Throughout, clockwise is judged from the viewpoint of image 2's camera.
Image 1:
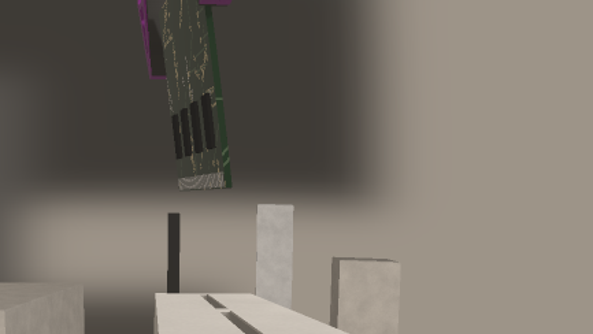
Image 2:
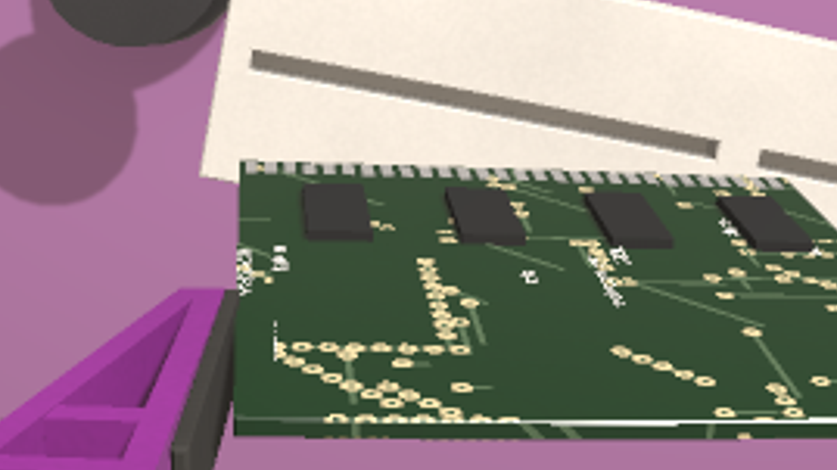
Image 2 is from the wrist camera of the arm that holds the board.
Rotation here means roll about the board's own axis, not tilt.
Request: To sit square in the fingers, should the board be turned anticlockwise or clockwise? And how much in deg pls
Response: anticlockwise, 3 deg
